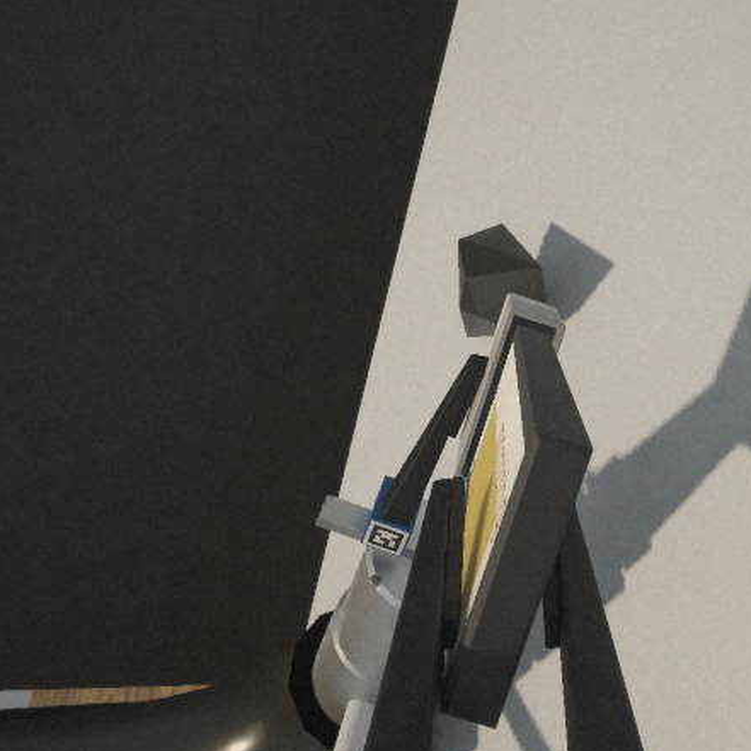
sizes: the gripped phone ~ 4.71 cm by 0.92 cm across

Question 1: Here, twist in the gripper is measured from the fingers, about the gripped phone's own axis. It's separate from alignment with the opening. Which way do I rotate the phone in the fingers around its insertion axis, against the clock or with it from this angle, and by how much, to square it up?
Against the clock, 19°
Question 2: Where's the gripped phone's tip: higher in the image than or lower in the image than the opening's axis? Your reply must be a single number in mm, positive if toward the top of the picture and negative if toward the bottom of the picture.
2
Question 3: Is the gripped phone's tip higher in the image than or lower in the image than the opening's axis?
Higher
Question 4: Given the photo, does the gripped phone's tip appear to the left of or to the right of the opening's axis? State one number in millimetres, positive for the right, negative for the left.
-1
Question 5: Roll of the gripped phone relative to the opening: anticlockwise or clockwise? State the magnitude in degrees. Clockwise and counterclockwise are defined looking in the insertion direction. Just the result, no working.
0°
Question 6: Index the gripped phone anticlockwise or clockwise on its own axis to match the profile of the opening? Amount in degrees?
0°
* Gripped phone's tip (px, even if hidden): (507, 405)
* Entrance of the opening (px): (509, 403)
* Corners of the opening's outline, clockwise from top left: (513, 314), (559, 329), (505, 489), (460, 475)
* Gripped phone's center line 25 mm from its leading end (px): (508, 429)
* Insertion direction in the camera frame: [-0.01, -0.11, 0.99]
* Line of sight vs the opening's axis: 14°
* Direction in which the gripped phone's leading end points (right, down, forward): [-0.01, -0.11, 0.99]
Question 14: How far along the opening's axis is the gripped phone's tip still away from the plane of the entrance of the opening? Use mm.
Can't tell exactly from nearly end-on: roughly 0 to 25 mm. A side view would settle it.
